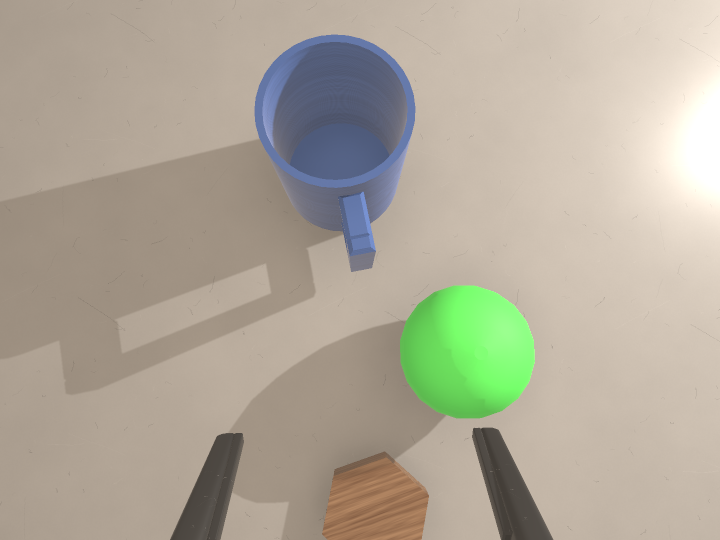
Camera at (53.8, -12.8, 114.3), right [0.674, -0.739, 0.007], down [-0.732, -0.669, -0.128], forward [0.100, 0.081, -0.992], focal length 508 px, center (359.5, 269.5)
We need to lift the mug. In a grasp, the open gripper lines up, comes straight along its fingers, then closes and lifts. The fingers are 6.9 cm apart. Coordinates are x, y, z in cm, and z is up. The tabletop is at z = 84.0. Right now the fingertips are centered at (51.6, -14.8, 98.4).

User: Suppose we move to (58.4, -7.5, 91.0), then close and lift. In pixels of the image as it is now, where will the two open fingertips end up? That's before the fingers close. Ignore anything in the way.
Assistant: (266, 189) and (412, 186)

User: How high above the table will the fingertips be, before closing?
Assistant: 7.0 cm

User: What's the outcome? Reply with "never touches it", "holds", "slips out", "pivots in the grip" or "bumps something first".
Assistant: holds

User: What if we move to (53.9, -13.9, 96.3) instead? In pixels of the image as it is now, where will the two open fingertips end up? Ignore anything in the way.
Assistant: (284, 356) and (481, 352)

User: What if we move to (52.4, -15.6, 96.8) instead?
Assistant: (285, 425) and (492, 421)

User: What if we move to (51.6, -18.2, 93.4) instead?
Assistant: (332, 471) and (508, 467)

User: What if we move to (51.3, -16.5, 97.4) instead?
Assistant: (281, 475) and (497, 470)

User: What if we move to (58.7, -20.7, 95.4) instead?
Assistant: (512, 385) and (700, 381)

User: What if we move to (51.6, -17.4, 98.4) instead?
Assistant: (307, 498) and (538, 492)

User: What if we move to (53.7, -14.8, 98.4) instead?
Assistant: (290, 385) and (516, 380)

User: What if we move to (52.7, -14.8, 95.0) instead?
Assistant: (284, 396) and (470, 392)
